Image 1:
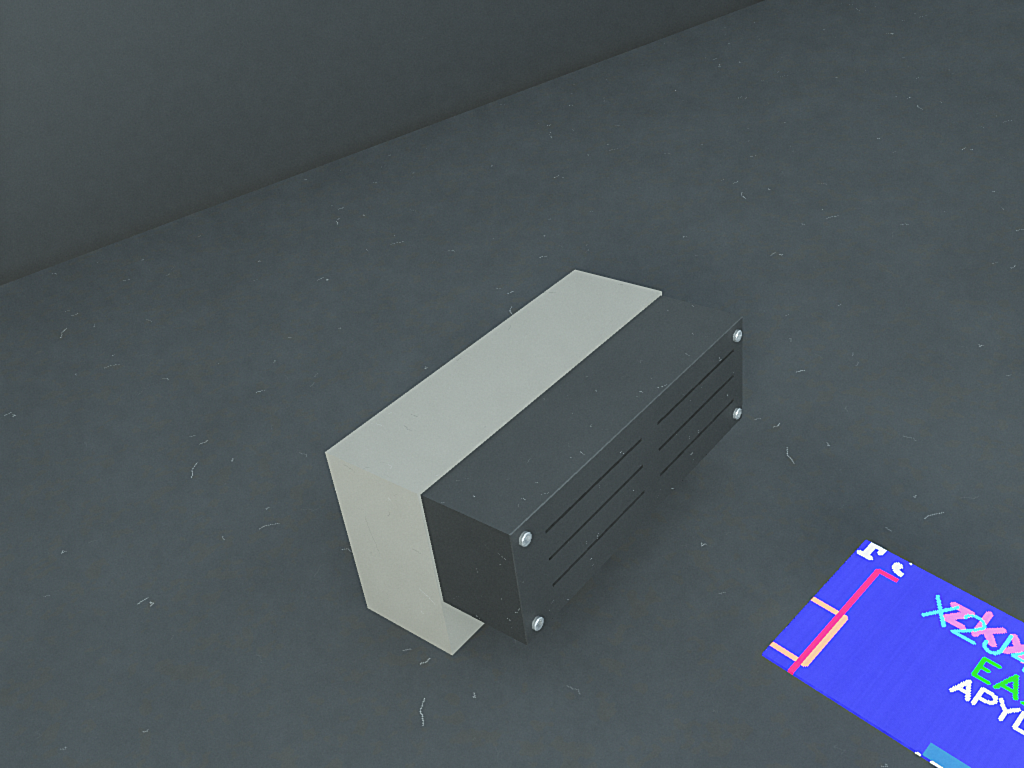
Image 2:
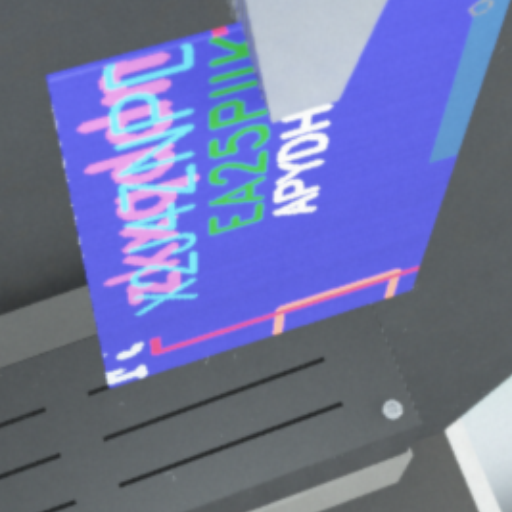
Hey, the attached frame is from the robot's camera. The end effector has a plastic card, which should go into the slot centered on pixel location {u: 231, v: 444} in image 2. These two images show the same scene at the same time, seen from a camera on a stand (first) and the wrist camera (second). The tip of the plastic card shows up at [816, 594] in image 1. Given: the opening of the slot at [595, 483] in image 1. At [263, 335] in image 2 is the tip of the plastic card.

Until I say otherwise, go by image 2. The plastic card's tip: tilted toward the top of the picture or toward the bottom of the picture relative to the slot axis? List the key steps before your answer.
Tip at [263, 335]
50 mm back along its center line: [278, 184]
If it were straight, that would be at [259, 230]
The difference has a component of 47.6 px toward the top of the picture
At about 7.11 px/mm, that's 47.6 / 7.11 = 6.7 mm
Its rear end leans asin(6.7 / 50) = 8° that way, so its tip points toward the bottom of the picture
So: down

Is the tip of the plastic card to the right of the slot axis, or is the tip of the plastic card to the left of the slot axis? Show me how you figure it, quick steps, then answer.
Tip at [263, 335], slot at [231, 444]
Gap along the axis ≈ 79.4 mm
Pushed straight in, it lands at [266, 430]
Its miss has a component of 34.7 px right
Scale that way ≈ 4.37 px/mm
Offset = 34.7 / 4.37 = 7.9 mm
So: right

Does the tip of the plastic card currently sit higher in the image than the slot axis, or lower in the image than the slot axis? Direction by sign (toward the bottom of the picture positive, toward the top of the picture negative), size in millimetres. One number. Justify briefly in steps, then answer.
Tip at [263, 335], slot at [231, 444]
Gap along the axis ≈ 79.4 mm
Pushed straight in, it lands at [266, 430]
Its miss has a component of 13.6 px toward the top of the picture
Scale that way ≈ 4.3 px/mm
Offset = 13.6 / 4.3 = 3.2 mm
So: -3.2

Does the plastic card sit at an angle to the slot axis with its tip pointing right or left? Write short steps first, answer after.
Tip at [263, 335]
50 mm back along its center line: [278, 184]
If it were straight, that would be at [259, 230]
The difference has a component of 18.6 px right
At about 7.67 px/mm, that's 18.6 / 7.67 = 2.4 mm
Its rear end leans asin(2.4 / 50) = 3° that way, so its tip points left
So: left
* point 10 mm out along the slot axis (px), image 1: [621, 493]
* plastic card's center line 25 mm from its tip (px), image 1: [901, 643]
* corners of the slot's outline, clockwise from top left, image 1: [547, 528], [639, 439], [639, 442], [547, 531]
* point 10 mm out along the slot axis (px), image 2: [230, 435]
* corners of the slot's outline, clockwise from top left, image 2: [122, 481], [336, 402], [338, 407], [124, 486]
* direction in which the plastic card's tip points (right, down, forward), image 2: [-0.05, 0.43, 0.90]
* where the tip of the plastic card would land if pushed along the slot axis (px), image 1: [580, 498]
